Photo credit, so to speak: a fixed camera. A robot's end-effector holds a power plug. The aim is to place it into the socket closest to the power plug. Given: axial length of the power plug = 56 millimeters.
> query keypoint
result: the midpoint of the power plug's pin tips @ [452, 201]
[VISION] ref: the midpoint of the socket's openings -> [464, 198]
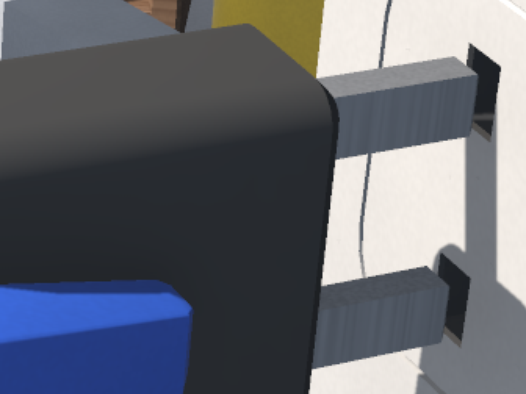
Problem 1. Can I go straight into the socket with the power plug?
Yes. It's lined up and straight, so slide it straight in.

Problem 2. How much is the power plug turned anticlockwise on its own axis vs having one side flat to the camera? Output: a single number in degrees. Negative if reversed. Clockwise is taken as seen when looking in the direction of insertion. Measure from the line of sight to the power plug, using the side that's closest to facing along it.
-32.4
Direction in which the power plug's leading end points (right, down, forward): [0.91, -0.16, 0.39]
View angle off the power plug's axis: 59.2 degrees
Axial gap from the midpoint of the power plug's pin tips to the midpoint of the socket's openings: 1 mm
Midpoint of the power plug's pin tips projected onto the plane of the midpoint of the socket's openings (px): [465, 199]
